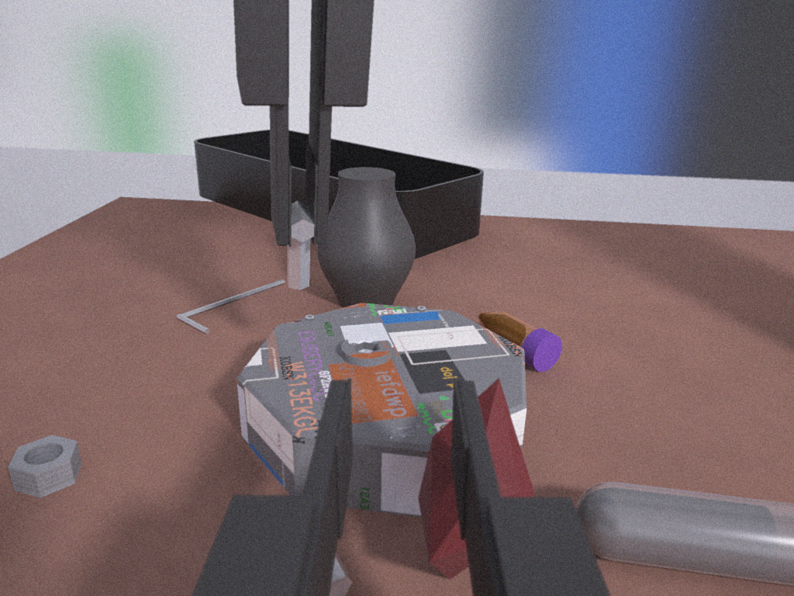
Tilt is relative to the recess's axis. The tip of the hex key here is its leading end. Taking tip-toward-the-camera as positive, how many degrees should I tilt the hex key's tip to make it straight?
11 degrees
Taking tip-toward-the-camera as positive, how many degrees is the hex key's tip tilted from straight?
-11 degrees
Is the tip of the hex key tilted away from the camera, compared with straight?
Yes
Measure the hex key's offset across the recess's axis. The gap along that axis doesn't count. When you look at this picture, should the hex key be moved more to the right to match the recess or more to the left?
right
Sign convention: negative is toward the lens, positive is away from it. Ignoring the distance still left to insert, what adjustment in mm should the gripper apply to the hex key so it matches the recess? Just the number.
-21
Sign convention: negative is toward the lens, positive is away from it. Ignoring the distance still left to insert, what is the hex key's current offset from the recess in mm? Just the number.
21
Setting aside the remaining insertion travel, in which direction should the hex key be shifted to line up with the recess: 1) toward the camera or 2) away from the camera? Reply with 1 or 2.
1
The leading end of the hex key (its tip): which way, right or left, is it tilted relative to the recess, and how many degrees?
Left, 3°
